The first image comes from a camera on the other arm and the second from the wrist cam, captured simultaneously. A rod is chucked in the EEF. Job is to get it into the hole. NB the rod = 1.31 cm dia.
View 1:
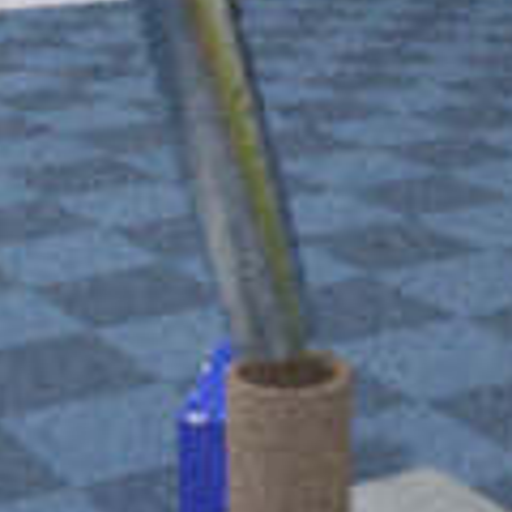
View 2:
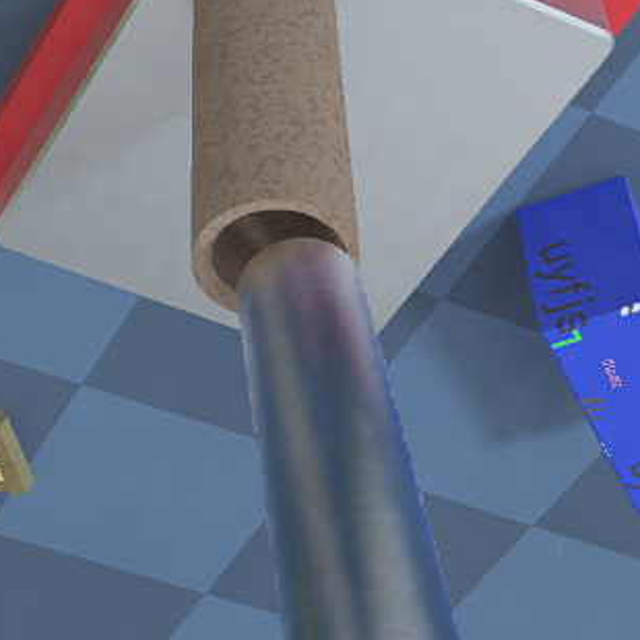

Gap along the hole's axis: 4.6 mm
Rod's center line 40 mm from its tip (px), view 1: (204, 78)
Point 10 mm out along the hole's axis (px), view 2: (279, 334)
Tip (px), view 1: (274, 336)

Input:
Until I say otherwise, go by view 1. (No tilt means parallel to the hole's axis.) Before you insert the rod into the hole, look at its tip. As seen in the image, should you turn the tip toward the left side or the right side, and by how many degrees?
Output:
The left side, 12 degrees

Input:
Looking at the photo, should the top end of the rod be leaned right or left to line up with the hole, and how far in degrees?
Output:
Right, 12°
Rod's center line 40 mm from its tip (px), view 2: (352, 549)
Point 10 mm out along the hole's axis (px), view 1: (287, 302)
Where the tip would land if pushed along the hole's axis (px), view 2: (297, 261)
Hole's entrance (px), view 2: (275, 261)
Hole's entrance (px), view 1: (288, 370)

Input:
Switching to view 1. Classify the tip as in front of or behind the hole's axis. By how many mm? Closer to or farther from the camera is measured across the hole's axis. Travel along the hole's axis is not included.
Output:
Behind, 1.4 mm

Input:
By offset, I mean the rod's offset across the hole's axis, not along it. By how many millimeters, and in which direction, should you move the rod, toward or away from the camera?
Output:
1.4 mm toward the camera
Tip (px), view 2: (299, 294)
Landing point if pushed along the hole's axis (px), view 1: (275, 366)

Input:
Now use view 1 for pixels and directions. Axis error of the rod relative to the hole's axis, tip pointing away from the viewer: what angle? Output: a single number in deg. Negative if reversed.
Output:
13

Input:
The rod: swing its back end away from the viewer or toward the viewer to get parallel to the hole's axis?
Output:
Away

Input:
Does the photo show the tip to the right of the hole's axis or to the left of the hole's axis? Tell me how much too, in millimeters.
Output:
Left, 1.9 mm

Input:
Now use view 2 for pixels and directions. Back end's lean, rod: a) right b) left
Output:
a

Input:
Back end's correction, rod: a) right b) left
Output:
b
